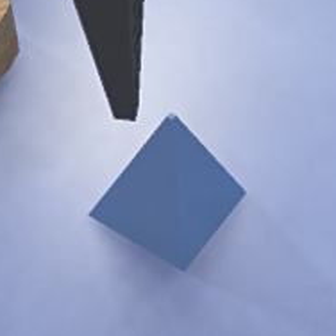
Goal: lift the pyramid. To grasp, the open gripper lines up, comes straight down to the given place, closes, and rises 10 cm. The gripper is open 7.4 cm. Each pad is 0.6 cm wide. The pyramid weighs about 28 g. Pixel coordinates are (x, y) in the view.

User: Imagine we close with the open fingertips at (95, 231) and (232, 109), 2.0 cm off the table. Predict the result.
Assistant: It's held firmly, and lifts cleanly.
